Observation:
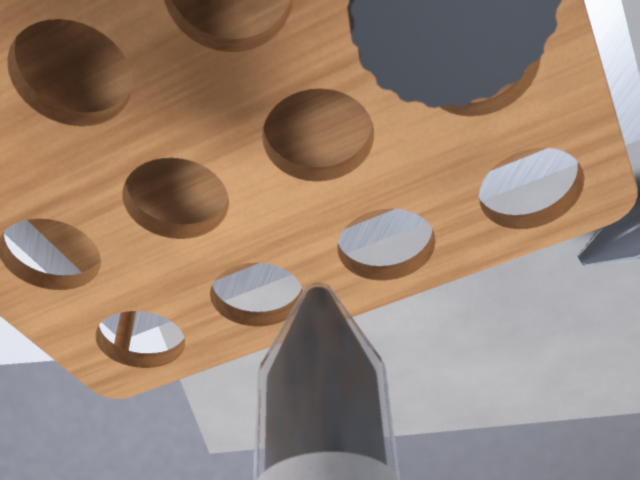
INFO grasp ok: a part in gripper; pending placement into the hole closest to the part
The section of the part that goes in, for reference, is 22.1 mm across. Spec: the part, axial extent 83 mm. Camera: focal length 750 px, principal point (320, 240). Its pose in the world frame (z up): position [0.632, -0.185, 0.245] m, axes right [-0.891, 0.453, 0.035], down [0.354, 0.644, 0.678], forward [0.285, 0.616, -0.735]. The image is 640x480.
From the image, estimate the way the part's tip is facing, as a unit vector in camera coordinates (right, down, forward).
[-0.03, -0.68, 0.73]

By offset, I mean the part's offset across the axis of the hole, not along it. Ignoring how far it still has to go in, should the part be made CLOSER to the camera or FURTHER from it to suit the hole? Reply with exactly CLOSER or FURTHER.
CLOSER

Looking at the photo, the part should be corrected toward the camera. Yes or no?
Yes

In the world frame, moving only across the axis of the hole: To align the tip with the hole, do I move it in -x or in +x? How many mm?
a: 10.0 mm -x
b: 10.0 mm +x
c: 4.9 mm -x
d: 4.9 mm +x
c

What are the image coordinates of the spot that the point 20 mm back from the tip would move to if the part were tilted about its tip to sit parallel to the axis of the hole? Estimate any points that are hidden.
(321, 377)

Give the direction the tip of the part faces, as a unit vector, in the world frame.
[0.00, 0.00, -1.00]

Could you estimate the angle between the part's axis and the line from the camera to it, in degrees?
46.7

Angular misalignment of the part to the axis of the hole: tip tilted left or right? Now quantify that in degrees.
0.0°

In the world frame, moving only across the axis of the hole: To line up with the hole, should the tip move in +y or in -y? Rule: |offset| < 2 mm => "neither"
-y

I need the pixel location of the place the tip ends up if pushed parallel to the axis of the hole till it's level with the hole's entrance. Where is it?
(312, 166)

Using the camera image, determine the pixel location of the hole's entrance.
(318, 137)

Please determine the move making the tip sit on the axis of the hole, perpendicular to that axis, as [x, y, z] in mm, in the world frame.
[-4.9, -6.5, 0.0]

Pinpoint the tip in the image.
(317, 292)

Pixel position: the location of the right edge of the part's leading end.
(332, 291)

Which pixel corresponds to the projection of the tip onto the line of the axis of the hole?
(325, 262)

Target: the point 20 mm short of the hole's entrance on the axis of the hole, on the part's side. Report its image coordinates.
(321, 194)

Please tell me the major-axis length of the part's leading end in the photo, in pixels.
29

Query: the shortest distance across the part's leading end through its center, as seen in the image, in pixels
20
